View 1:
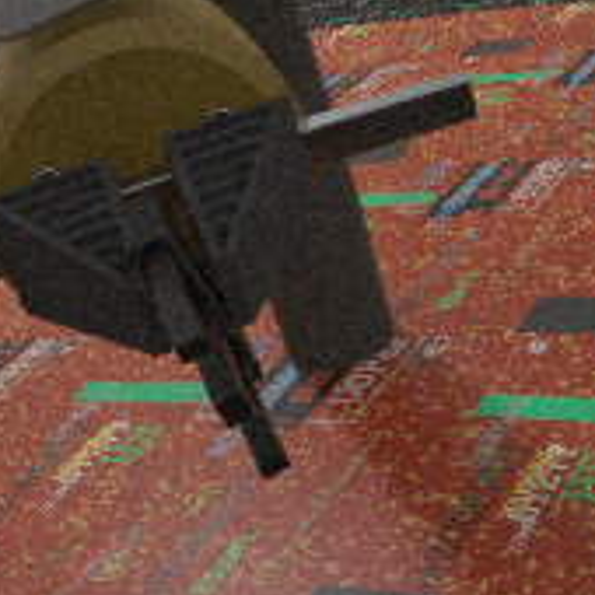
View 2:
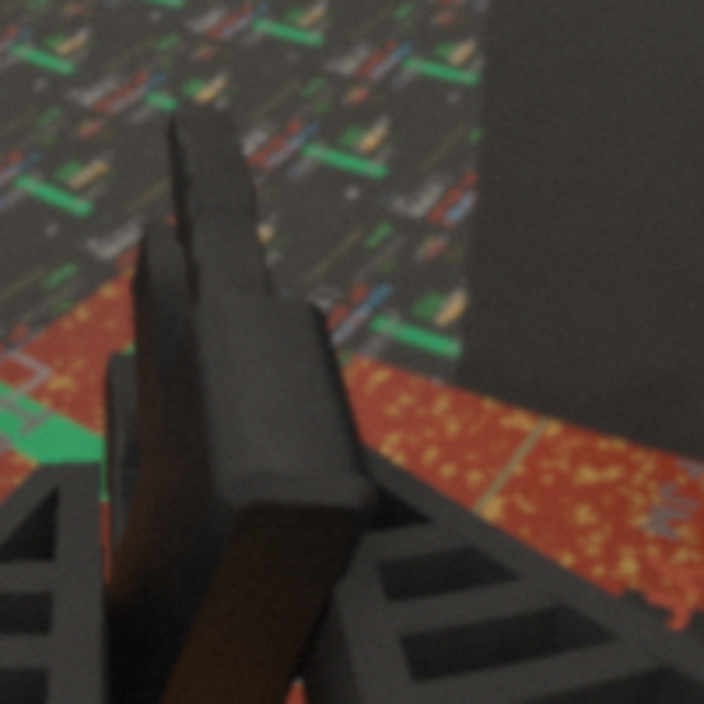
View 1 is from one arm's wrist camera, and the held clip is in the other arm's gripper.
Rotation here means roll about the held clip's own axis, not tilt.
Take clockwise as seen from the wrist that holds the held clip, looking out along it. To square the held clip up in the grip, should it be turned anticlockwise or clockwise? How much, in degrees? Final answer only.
anticlockwise, 14 deg
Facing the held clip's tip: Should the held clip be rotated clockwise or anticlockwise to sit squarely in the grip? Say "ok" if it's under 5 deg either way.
clockwise
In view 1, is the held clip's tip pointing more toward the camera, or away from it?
toward
